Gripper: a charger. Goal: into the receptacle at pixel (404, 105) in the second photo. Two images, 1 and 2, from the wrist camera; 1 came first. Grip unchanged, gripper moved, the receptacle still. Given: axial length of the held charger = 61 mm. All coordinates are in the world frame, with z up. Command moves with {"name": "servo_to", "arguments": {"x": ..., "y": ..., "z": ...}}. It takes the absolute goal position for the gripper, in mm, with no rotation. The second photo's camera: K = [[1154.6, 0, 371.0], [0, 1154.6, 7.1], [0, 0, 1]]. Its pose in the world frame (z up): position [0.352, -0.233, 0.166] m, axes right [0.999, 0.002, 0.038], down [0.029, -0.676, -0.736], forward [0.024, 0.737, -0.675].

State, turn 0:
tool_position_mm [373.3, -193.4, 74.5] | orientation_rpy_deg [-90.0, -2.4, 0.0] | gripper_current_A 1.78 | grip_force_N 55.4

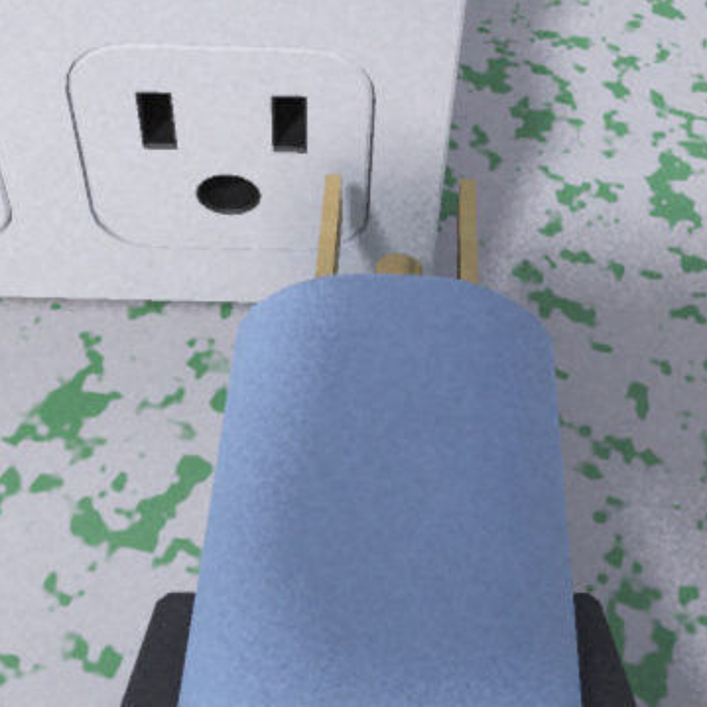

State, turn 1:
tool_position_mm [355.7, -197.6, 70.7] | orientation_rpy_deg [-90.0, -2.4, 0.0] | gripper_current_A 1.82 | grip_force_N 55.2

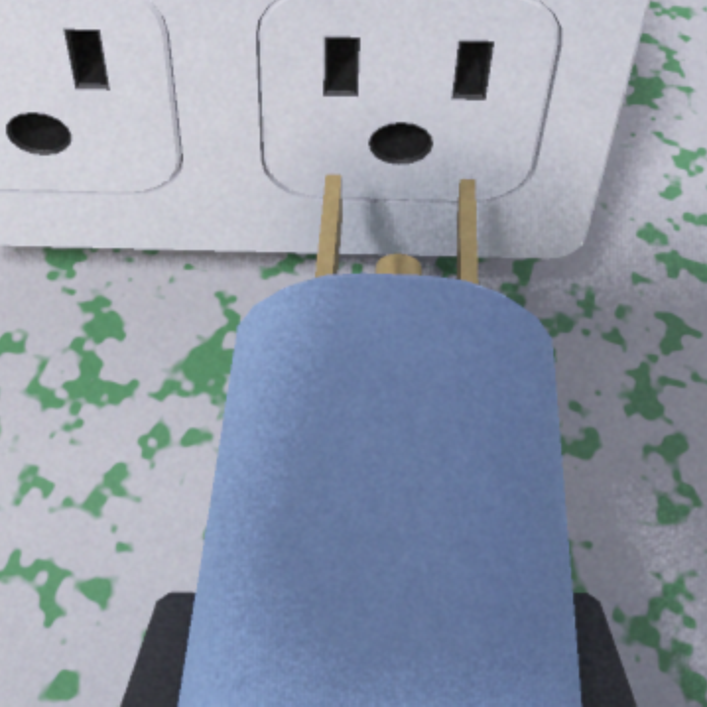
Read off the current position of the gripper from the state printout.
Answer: [355.7, -197.6, 70.7]
